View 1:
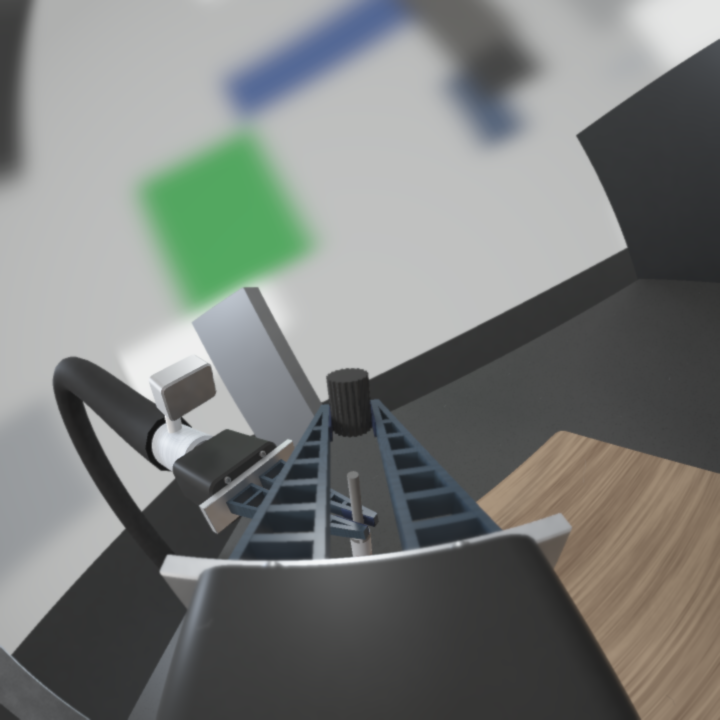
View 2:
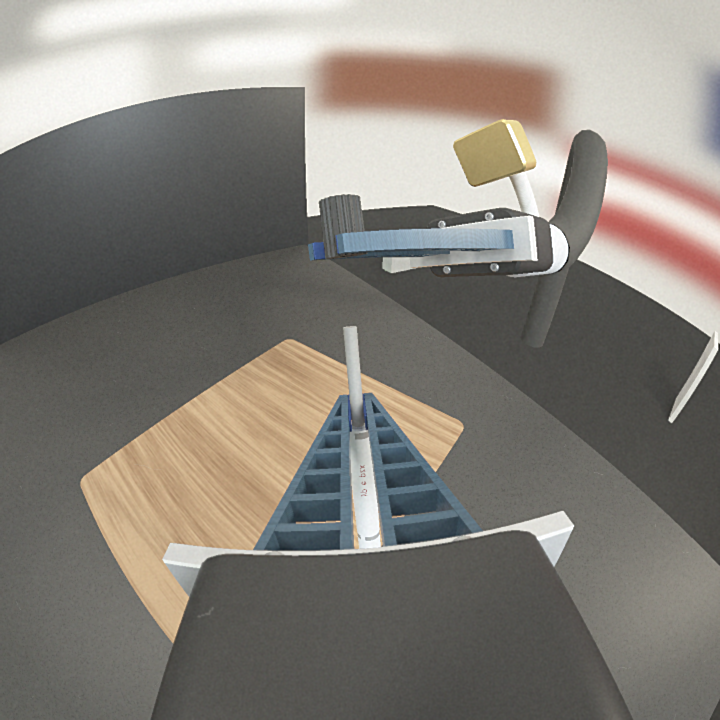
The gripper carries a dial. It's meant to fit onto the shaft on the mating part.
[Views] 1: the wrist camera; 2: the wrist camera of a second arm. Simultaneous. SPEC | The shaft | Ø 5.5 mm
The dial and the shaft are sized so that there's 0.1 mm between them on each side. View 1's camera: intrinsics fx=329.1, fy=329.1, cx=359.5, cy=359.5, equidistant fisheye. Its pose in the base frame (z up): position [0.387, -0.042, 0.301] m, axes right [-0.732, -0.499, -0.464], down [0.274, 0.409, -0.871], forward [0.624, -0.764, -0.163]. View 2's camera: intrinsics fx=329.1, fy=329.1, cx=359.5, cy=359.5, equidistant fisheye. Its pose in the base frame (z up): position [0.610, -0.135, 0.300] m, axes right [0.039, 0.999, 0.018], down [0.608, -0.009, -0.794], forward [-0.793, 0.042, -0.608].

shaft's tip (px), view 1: (352, 474)
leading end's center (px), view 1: (352, 427)
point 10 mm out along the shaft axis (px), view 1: (350, 458)
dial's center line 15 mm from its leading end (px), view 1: (349, 395)
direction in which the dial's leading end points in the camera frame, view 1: [0.08, 0.95, 0.30]
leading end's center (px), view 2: (346, 256)
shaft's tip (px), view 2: (349, 327)
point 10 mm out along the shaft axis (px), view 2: (347, 302)
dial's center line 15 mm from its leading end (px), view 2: (341, 220)
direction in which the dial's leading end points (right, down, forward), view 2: [0.12, 0.96, 0.25]
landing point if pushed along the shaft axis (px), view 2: (352, 325)
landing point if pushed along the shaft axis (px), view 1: (357, 478)
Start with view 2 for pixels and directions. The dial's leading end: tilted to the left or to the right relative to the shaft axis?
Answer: right
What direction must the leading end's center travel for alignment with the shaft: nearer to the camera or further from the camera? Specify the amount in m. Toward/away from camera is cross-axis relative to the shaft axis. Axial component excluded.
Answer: nearer, 0.003 m
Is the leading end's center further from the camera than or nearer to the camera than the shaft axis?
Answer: further
